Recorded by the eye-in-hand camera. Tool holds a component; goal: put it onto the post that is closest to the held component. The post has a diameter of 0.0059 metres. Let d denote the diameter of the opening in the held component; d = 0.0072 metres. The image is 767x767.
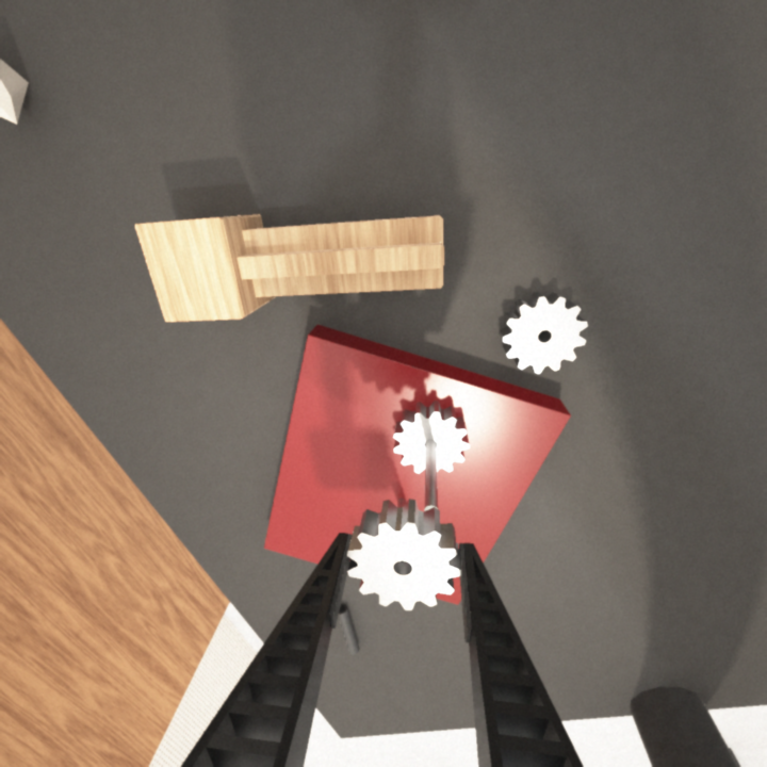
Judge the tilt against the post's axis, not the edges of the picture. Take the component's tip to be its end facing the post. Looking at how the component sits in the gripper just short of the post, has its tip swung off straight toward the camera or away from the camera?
Its tip has swung 4° away from the camera.
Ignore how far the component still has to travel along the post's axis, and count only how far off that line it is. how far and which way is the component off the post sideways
10.4 mm left
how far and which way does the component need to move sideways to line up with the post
10.4 mm right
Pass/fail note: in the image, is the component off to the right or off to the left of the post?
Off to the left
